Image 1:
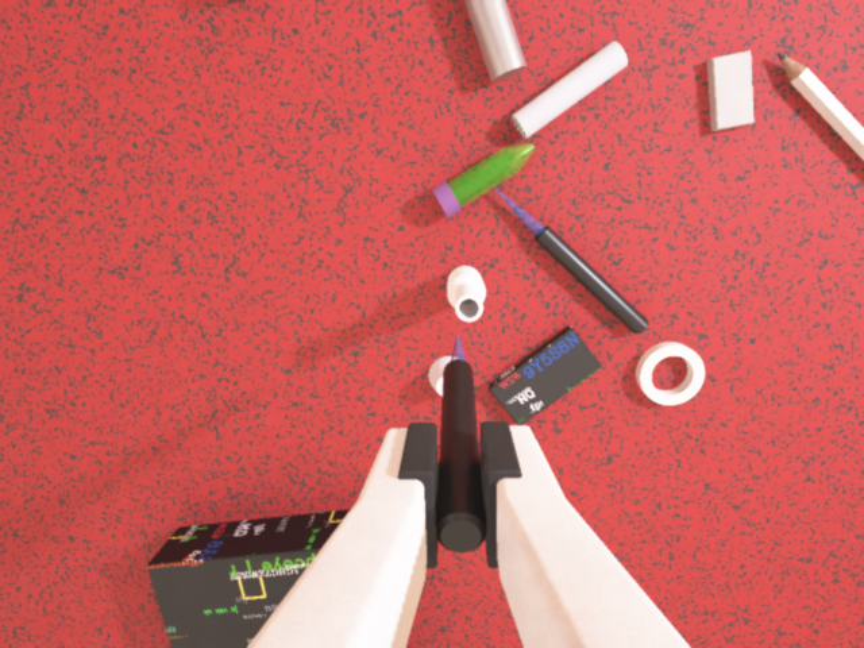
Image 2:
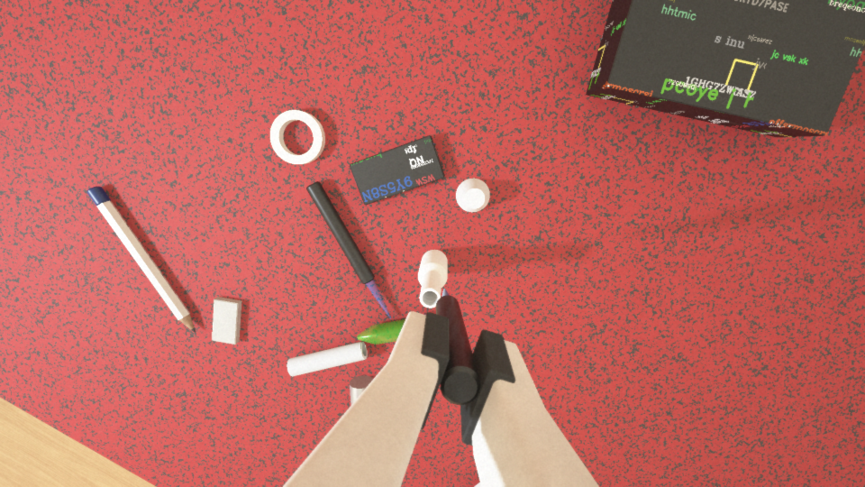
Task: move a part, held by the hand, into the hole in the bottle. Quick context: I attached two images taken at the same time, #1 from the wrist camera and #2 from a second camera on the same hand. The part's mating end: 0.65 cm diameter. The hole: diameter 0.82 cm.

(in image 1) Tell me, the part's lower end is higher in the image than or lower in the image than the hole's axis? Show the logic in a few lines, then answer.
Tip at [457, 337], hole at [468, 308]
Gap along the axis ≈ 8.3 mm
Pushed straight in, it lands at [457, 332]
Its miss has a component of 23.9 px down in the image
Scale that way ≈ 2.42 px/mm
Offset = 23.9 / 2.42 = 9.9 mm
So: Lower
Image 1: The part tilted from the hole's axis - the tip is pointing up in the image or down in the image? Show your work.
Tip at [457, 337]
50 mm back along its center line: [458, 399]
If it were straight, that would be at [459, 380]
The difference has a component of 19.8 px down in the image
At about 3.19 px/mm, that's 19.8 / 3.19 = 6.2 mm
Its tail end leans asin(6.2 / 50) = 7° that way, so its tip points up in the image
So: Up
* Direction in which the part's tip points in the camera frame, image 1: [0.04, -0.34, 0.94]
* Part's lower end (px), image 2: [444, 289]
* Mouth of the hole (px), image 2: [430, 298]
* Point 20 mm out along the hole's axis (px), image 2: [428, 313]
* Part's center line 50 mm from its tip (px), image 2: [449, 319]
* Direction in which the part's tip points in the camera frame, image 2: [-0.01, -0.11, 0.99]
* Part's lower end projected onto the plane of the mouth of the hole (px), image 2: [444, 284]
